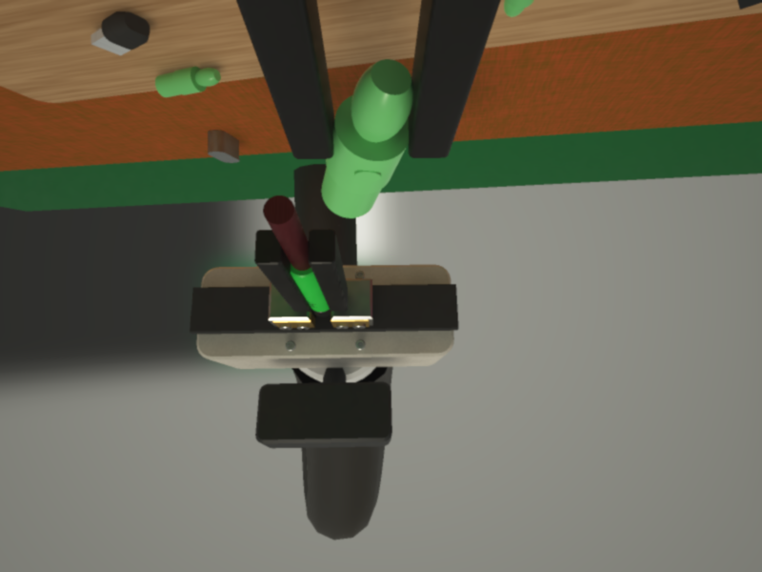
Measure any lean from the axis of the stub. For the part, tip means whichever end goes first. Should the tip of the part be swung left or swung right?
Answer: It should be swung right.

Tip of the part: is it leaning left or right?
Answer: Left.

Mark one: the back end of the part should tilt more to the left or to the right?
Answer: left

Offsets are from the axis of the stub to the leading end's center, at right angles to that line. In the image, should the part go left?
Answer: Yes

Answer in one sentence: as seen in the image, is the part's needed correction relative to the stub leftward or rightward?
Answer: Its needed correction is leftward.

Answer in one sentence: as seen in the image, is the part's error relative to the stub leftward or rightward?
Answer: Its error is rightward.
